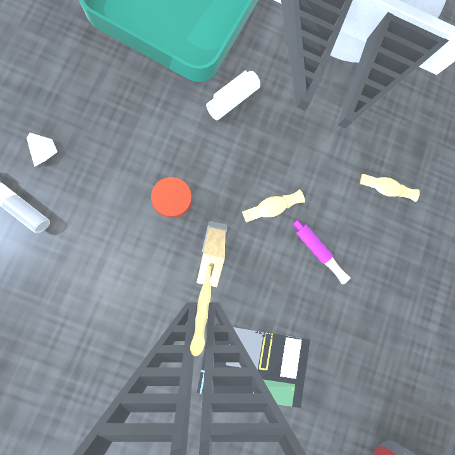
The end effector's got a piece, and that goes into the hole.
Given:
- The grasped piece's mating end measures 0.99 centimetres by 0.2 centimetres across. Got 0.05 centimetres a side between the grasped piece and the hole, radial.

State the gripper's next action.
Swing the piece's tail end 4 deg toward the camera, pivoting on its tip. Shift the piece 1 mm right and 2 mm away from the camera. Then push it straight in.
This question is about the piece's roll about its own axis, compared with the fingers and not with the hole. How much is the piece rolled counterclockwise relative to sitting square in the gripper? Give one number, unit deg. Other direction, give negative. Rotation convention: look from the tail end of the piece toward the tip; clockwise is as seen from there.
-13
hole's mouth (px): [210, 271]
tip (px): [208, 272]
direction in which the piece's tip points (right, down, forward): [0.02, -0.39, 0.92]
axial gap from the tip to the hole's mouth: 6 mm
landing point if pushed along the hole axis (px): [209, 267]
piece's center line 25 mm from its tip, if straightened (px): [205, 295]
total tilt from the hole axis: 4 deg
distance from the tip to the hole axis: 3 mm
